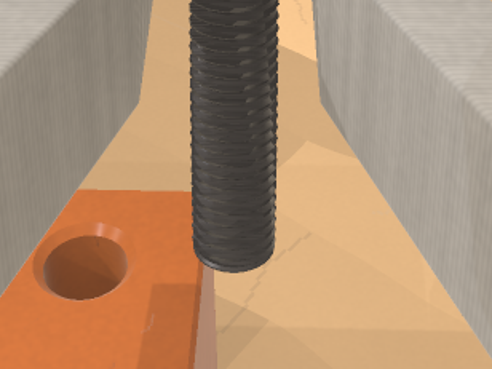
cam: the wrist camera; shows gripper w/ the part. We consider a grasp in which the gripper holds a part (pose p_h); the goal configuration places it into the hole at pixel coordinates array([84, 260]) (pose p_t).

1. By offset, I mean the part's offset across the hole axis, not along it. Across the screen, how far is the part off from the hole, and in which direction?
14 mm to the right
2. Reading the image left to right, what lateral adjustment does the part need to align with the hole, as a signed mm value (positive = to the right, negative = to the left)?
-14 mm
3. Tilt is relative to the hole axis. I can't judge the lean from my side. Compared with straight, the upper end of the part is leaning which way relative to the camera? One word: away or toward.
away
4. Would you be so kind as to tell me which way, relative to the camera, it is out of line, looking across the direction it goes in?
Toward the camera
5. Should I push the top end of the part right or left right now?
Left
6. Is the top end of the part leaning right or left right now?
Right
